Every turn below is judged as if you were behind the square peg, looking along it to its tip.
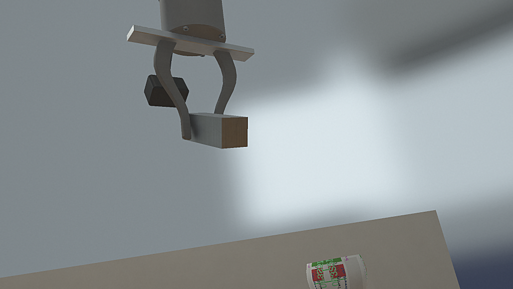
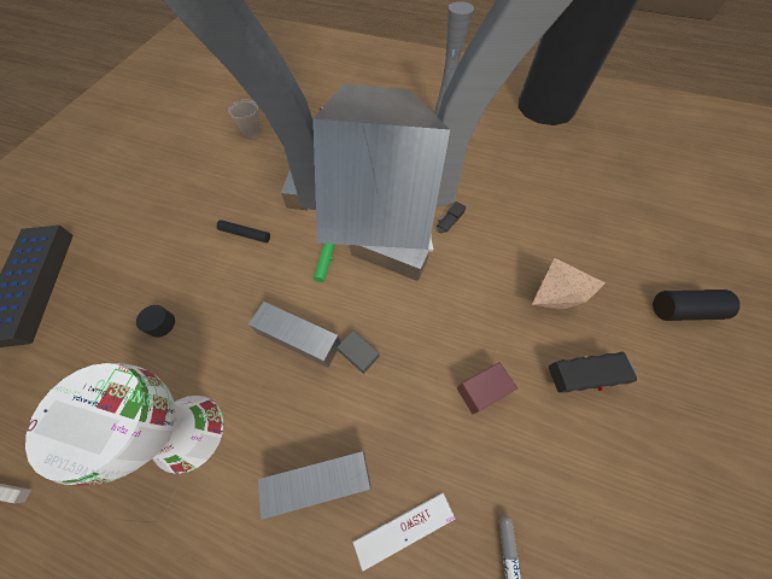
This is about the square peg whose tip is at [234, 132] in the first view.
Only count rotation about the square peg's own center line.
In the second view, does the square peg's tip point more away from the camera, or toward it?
Away
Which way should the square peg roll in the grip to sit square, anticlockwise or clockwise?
Anticlockwise
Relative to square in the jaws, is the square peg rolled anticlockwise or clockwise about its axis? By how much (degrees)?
5.6 degrees clockwise
